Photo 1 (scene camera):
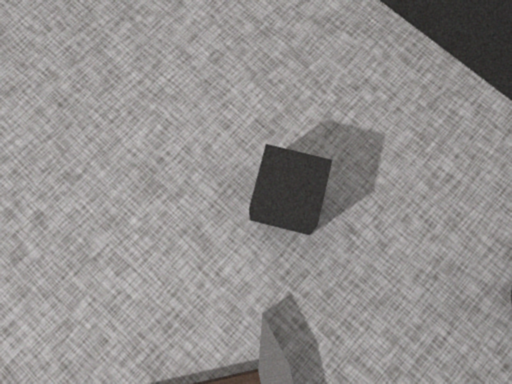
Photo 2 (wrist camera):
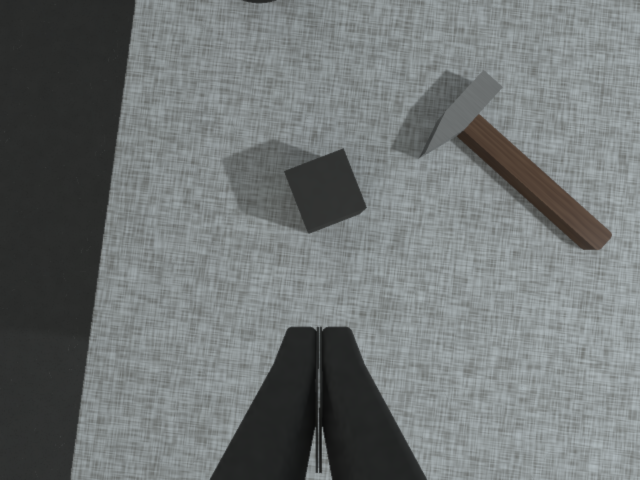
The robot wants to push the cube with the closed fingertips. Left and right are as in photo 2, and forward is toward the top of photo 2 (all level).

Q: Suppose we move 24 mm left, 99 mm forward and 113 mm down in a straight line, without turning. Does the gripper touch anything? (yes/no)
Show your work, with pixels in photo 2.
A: Path of the gripper's tip: (319, 360) to (279, 144)
Height above the table: 203 mm to 89 mm
Nothing is in the way.
Answer: no
